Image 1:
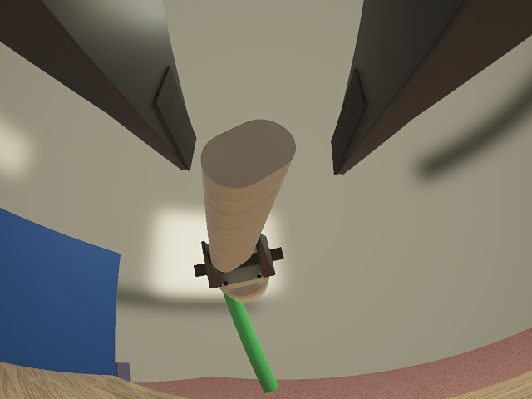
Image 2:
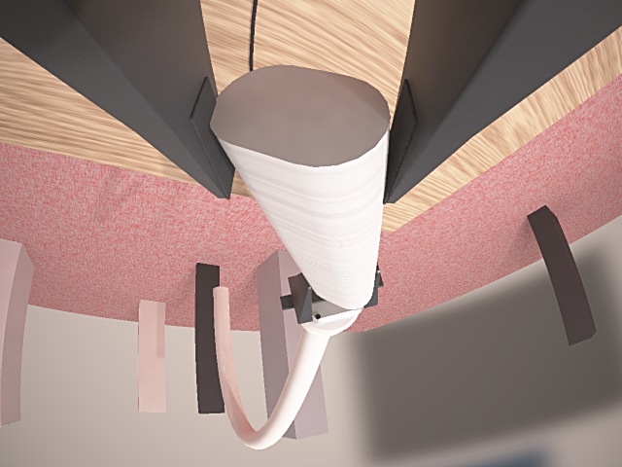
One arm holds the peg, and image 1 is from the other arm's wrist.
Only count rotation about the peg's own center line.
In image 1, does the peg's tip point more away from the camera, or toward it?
Toward
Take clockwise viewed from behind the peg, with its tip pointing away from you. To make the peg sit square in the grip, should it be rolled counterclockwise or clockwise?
Counterclockwise
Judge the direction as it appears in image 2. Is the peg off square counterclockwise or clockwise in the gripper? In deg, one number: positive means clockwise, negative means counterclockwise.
25
